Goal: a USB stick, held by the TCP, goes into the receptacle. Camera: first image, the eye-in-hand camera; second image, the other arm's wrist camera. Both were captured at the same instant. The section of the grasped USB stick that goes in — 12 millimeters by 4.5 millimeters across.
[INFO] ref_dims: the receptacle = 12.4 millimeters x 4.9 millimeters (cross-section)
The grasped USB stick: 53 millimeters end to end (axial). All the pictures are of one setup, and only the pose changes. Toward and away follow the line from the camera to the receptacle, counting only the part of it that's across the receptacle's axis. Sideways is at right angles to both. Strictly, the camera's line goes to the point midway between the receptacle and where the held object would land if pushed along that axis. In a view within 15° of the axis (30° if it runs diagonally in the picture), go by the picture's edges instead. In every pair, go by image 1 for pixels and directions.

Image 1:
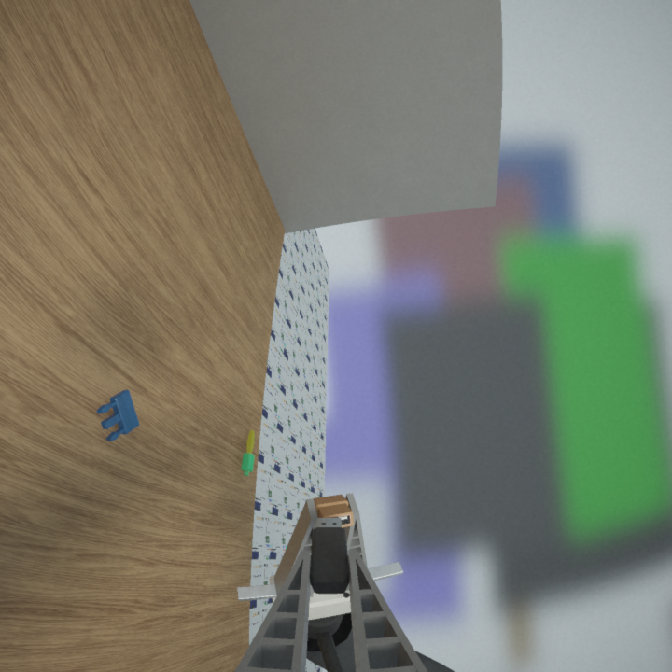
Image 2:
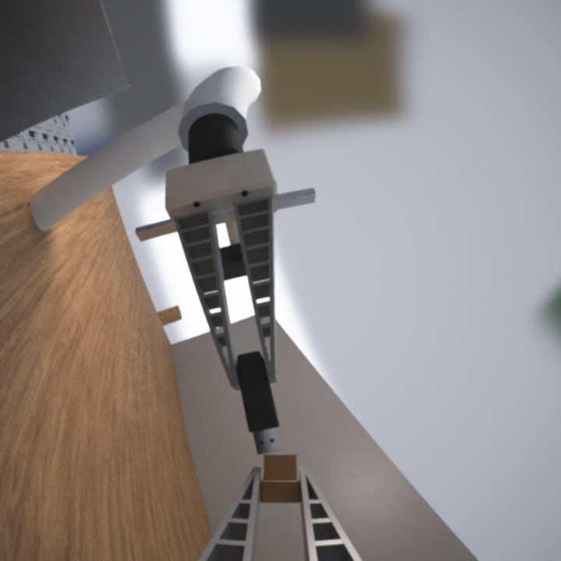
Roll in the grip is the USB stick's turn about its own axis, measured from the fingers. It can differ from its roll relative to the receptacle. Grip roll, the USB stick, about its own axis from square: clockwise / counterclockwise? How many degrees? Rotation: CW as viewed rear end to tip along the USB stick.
0.0 degrees
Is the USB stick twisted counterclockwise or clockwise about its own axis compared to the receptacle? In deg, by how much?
3.4 degrees clockwise
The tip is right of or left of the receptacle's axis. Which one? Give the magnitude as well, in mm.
4 mm left
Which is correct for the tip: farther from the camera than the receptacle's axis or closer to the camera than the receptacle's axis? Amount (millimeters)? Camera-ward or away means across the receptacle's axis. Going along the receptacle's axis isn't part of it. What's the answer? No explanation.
3 mm closer
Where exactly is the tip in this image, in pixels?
(329, 521)
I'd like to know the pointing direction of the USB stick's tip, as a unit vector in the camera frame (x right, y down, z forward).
[-0.02, -0.03, 1.00]

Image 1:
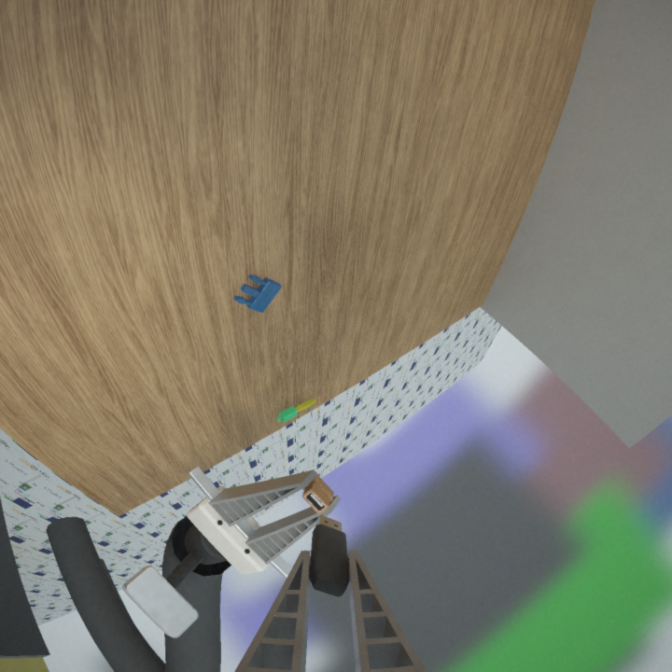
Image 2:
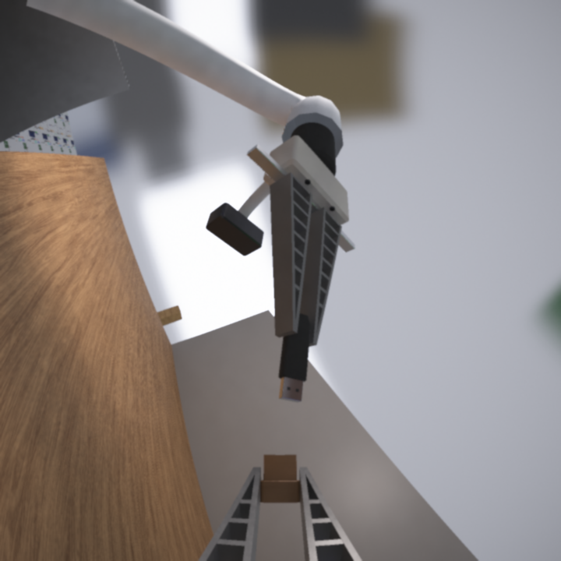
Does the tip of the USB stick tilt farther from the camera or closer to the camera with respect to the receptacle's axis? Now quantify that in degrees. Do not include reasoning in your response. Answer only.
3.9 degrees closer
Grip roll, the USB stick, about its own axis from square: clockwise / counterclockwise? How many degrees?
24.9 degrees clockwise
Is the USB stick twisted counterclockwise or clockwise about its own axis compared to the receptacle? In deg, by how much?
23.8 degrees counterclockwise
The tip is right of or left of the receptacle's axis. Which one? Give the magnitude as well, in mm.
10 mm right
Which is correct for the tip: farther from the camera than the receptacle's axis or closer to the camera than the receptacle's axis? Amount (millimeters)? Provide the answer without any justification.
4 mm closer
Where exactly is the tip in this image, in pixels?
(329, 521)
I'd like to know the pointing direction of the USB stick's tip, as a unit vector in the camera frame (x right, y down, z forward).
[-0.02, -0.03, 1.00]

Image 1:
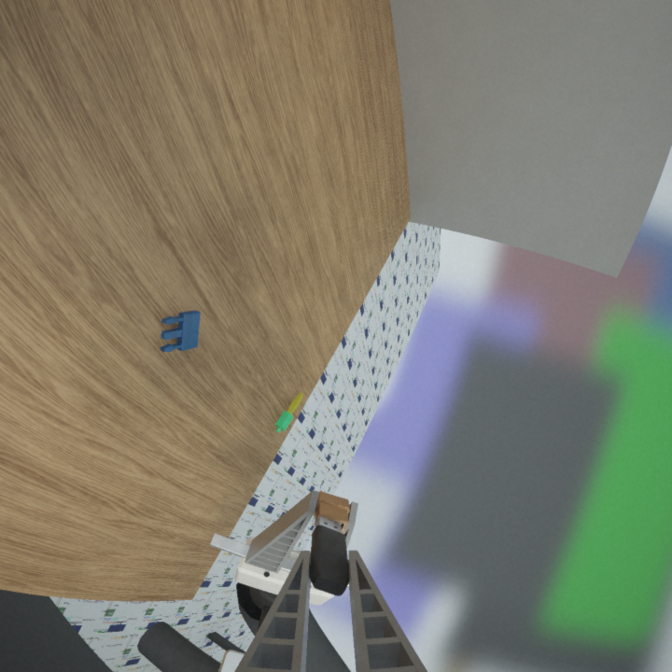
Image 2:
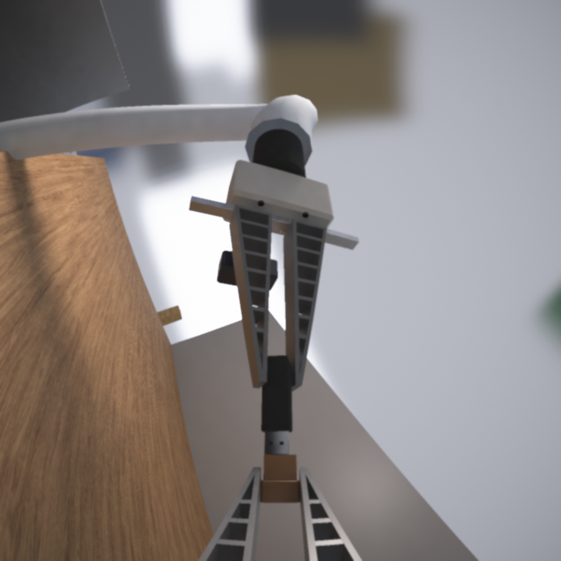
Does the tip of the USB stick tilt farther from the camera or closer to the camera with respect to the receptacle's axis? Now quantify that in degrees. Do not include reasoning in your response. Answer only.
2.0 degrees farther
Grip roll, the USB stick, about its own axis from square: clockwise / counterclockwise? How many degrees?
25.9 degrees clockwise
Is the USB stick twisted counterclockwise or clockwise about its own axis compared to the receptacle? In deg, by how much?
6.7 degrees clockwise
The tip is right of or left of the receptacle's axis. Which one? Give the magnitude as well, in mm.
1 mm left
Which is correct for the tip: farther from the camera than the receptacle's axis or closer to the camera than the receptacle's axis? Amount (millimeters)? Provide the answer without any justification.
1 mm closer
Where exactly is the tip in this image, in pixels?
(328, 523)
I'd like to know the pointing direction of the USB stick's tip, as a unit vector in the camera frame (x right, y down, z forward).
[-0.03, 0.00, 1.00]

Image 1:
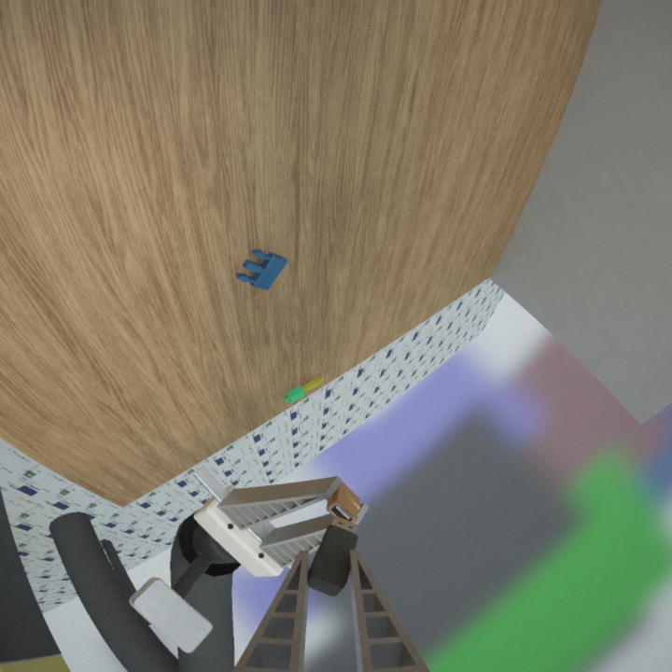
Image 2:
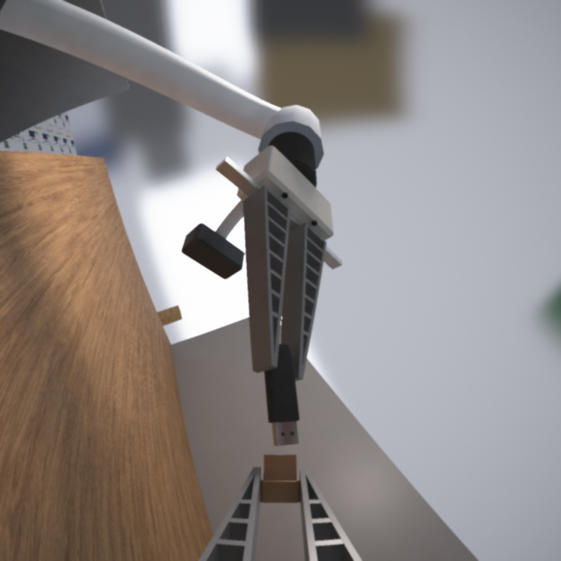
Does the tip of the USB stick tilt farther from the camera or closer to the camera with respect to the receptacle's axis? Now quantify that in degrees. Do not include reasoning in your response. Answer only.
0.6 degrees farther
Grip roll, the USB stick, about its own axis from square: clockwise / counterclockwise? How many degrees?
21.5 degrees clockwise
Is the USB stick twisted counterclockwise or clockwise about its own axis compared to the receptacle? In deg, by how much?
26.4 degrees counterclockwise
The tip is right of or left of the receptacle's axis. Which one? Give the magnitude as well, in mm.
2 mm right
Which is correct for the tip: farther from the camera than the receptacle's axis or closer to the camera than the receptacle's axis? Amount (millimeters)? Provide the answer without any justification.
2 mm farther
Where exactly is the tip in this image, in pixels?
(345, 523)
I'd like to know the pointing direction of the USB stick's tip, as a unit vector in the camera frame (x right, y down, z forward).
[0.17, -0.01, 0.98]

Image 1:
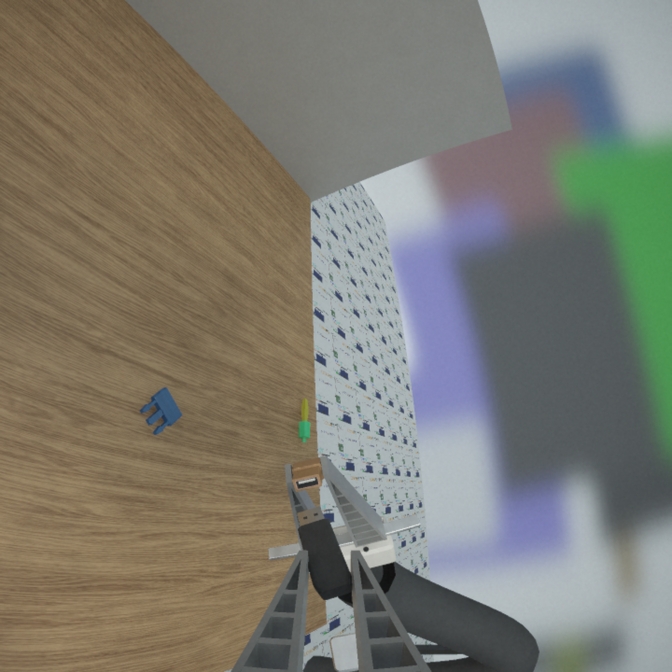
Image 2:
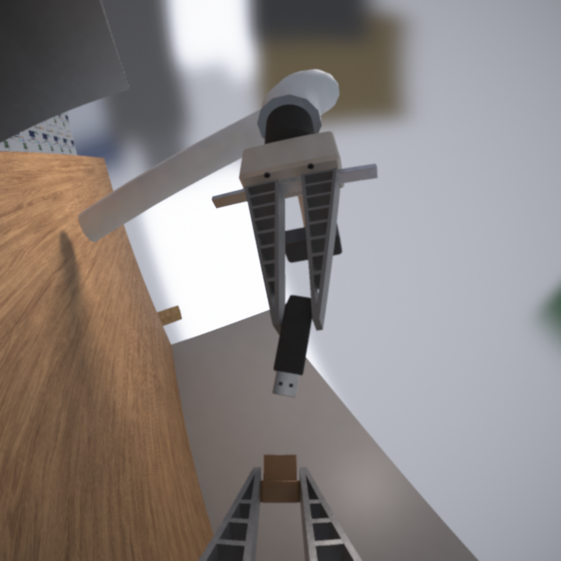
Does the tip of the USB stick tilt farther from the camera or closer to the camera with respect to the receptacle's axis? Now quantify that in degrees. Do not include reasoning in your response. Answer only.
8.4 degrees closer
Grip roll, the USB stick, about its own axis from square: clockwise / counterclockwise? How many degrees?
13.6 degrees counterclockwise
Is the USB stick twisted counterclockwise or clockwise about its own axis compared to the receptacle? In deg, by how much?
0.0 degrees
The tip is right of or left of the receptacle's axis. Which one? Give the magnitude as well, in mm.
3 mm right
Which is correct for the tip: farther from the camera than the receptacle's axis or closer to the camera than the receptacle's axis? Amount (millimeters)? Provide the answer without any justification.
3 mm farther
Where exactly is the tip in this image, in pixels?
(309, 512)
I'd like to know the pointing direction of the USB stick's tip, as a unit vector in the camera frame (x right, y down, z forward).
[-0.25, -0.20, 0.95]
